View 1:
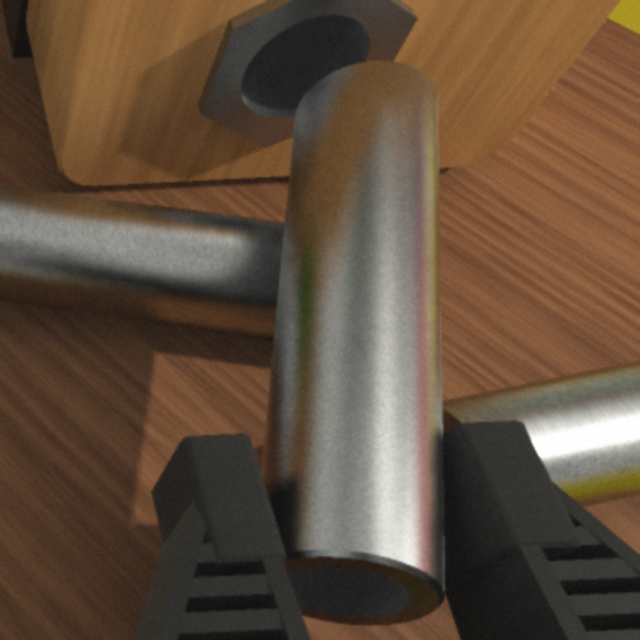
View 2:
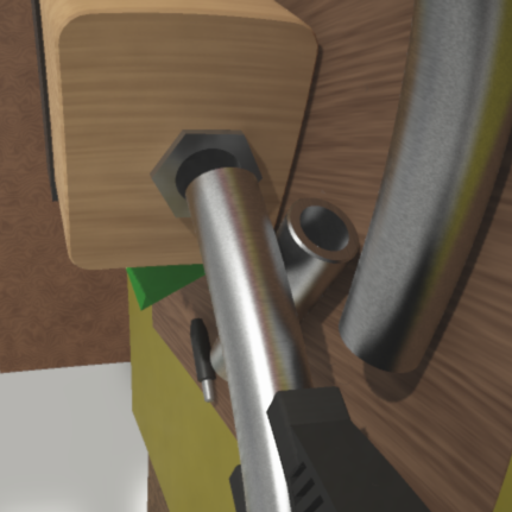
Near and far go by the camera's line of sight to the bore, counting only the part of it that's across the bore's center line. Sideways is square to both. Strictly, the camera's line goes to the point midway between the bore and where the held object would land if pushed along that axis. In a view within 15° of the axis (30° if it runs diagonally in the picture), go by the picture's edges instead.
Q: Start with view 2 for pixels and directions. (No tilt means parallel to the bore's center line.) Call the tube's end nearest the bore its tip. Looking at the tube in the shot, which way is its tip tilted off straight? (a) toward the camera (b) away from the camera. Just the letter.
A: a
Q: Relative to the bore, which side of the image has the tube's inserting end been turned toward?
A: Right
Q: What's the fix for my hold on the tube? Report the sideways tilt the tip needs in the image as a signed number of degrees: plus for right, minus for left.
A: -9°
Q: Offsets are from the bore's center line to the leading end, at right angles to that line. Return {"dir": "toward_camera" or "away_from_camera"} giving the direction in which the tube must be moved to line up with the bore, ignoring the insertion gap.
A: {"dir": "away_from_camera"}
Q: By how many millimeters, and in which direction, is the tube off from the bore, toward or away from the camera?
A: 5 mm toward the camera
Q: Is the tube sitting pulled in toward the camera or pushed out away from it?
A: Pulled in toward the camera, 5 mm.
